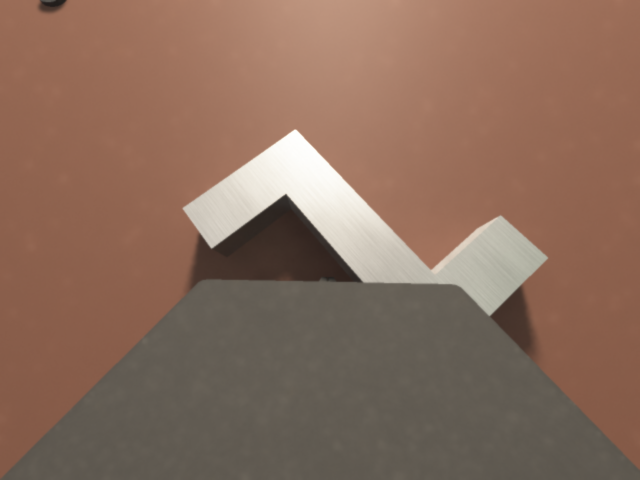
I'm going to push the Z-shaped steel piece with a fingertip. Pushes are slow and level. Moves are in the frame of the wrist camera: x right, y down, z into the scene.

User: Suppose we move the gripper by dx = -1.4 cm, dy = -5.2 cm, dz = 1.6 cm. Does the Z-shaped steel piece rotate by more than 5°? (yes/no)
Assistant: yes
